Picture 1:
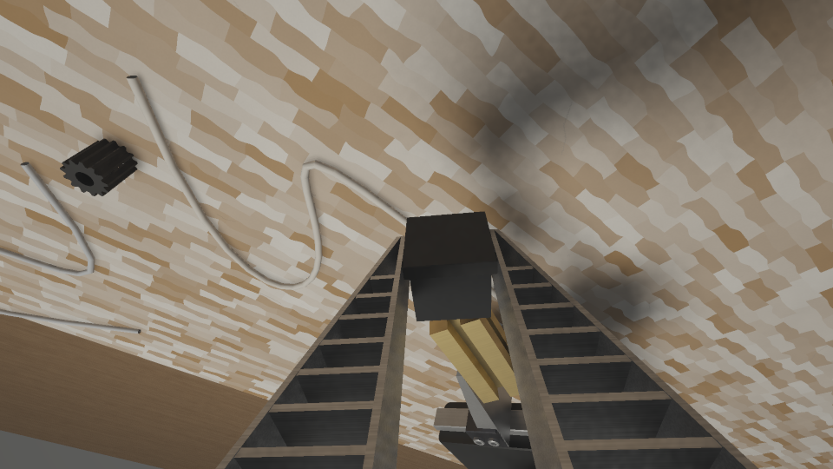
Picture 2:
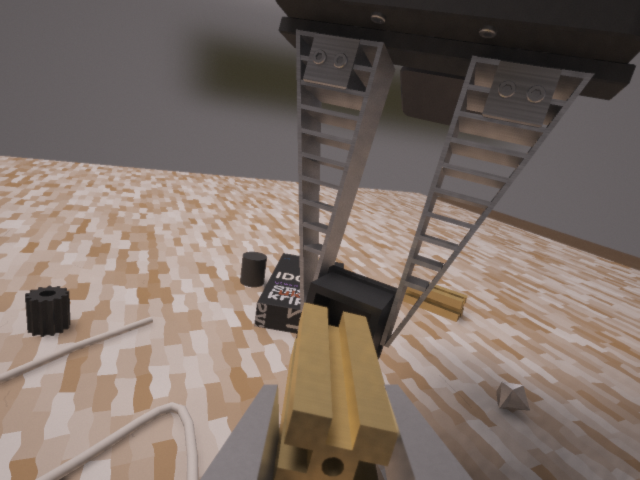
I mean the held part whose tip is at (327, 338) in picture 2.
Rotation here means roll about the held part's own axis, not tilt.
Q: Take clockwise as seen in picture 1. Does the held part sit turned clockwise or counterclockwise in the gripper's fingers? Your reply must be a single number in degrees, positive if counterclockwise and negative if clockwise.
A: 14

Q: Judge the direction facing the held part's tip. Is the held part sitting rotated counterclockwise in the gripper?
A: yes

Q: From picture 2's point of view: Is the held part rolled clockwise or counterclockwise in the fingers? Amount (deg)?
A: clockwise, 14 degrees
